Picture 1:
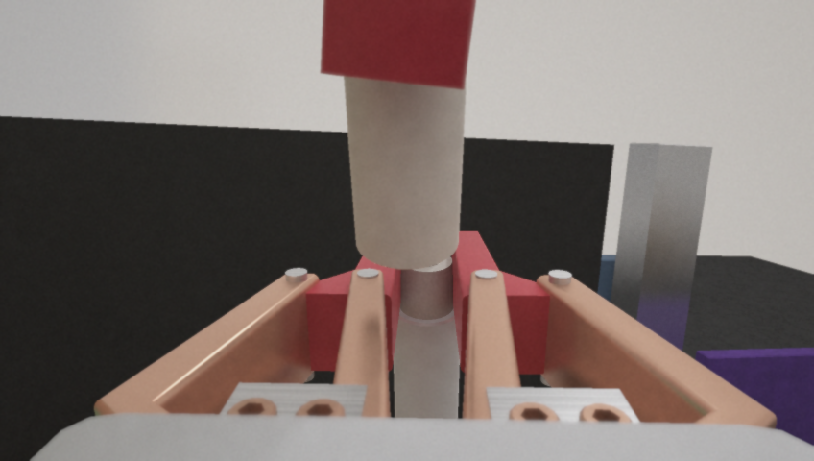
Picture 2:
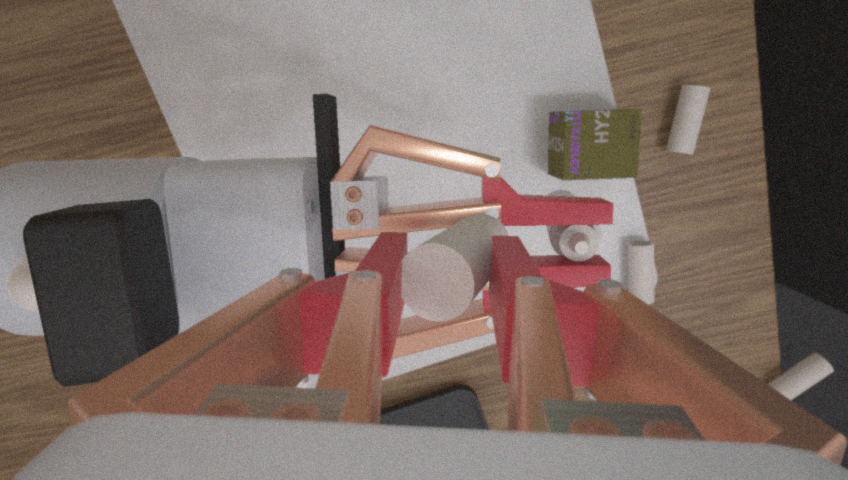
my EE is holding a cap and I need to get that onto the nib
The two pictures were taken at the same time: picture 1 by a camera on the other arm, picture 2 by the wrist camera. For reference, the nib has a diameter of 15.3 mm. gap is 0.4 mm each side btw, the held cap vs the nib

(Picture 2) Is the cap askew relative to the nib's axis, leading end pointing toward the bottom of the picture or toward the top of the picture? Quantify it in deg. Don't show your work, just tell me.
up, 1 degree
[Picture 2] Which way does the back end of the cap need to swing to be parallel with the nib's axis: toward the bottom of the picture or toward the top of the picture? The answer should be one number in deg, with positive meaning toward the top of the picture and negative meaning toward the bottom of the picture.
1
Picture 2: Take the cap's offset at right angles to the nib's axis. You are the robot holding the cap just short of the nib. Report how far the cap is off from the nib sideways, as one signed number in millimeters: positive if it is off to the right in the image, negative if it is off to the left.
-33.9 mm
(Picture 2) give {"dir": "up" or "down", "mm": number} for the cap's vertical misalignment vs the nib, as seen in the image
{"dir": "up", "mm": 2.8}
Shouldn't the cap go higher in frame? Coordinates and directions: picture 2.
No
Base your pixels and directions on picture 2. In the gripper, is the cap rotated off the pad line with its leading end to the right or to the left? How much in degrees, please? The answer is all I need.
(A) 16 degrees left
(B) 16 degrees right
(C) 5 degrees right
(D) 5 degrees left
B
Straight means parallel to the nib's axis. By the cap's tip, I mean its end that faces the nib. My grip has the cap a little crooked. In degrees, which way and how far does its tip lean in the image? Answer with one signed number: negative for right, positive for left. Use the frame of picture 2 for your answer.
-9°
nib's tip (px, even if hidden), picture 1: [427, 228]
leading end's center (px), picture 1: [407, 240]
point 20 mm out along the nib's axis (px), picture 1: [427, 153]
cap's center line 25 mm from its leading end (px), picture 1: [405, 115]
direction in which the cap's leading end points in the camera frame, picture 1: [0.01, 0.86, 0.51]
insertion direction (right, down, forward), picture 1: [0.01, 0.92, 0.38]
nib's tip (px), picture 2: [581, 247]
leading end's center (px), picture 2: [480, 242]
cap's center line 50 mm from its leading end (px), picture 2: [435, 282]
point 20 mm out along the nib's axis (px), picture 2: [589, 261]
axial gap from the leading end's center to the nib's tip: 11.1 mm
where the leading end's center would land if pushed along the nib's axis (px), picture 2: [483, 236]
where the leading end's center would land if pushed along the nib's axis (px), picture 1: [407, 291]
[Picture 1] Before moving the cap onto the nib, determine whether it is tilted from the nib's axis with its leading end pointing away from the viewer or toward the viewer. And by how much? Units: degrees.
away, 9 degrees
